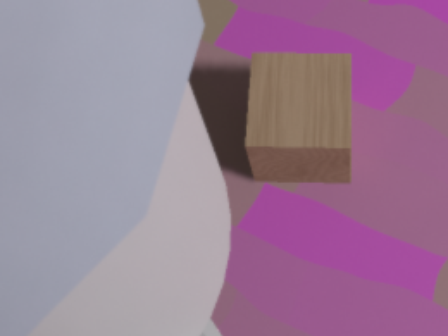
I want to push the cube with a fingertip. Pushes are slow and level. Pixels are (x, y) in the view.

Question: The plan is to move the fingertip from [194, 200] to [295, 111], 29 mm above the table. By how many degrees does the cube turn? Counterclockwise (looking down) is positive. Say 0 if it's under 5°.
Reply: 0
